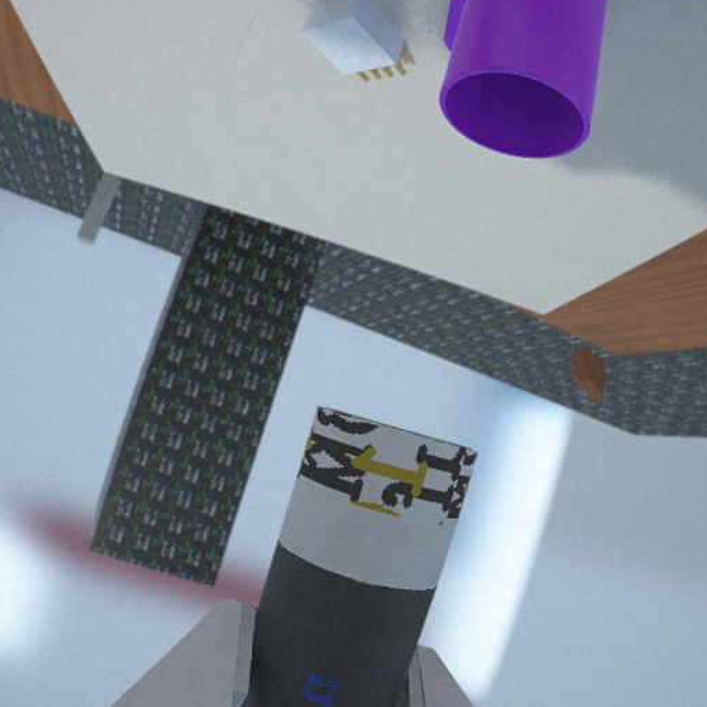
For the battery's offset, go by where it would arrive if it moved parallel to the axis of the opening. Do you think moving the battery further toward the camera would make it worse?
Yes
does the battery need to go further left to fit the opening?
no
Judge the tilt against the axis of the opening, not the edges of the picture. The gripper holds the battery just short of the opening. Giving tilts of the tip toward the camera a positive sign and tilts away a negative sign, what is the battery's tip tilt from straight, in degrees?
+5°
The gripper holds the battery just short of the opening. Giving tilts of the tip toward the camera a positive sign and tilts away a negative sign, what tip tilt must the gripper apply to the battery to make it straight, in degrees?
-5°
